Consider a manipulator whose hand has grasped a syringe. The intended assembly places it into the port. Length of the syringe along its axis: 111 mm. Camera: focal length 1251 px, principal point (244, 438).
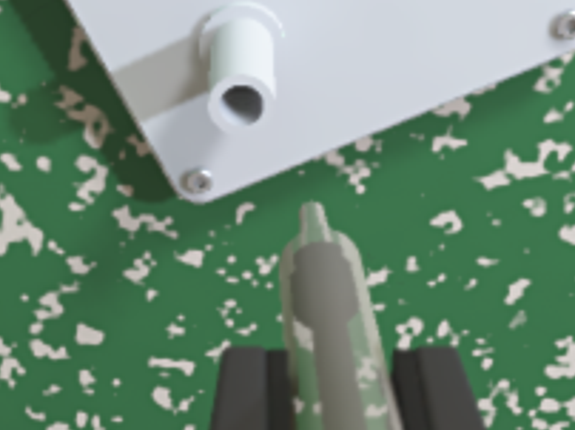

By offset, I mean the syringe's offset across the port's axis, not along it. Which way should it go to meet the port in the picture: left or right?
Left

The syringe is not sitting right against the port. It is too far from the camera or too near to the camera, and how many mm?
Too far from the camera, by 5.8 mm.

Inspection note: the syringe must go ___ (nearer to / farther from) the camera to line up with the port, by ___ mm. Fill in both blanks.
Nearer to, 5.8 mm

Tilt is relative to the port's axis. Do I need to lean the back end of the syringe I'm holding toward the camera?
No.

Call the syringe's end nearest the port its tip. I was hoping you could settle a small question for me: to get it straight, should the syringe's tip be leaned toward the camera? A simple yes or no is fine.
Yes

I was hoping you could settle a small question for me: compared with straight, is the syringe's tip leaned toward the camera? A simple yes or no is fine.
No
